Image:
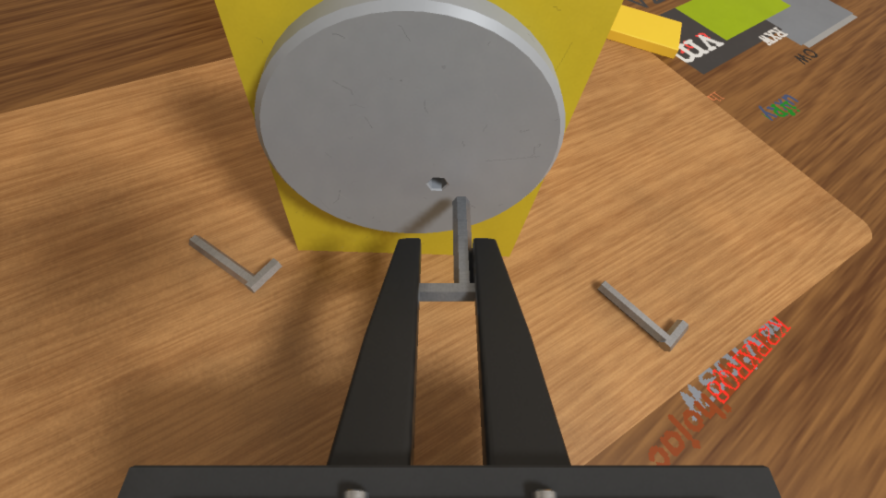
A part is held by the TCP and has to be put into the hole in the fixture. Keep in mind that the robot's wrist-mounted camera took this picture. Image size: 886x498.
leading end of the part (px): (461, 201)
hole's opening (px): (437, 184)
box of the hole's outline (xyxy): [428, 178, 446, 189]
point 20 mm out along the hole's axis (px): (438, 235)
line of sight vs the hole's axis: 50°
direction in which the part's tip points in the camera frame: [0.00, -0.79, 0.62]
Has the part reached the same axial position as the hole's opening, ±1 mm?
no
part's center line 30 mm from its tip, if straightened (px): (465, 282)
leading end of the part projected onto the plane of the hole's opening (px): (460, 189)
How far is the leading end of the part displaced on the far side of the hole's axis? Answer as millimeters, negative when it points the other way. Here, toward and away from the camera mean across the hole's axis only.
+3
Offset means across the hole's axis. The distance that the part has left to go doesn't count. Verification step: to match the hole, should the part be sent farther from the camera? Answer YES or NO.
NO
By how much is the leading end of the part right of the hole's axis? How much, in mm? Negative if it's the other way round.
+7
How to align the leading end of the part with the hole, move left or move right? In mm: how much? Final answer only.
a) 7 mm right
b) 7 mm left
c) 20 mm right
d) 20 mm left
b
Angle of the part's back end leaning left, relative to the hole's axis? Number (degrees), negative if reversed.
+1
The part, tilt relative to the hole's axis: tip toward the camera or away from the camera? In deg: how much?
away, 6°
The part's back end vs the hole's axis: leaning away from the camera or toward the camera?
toward
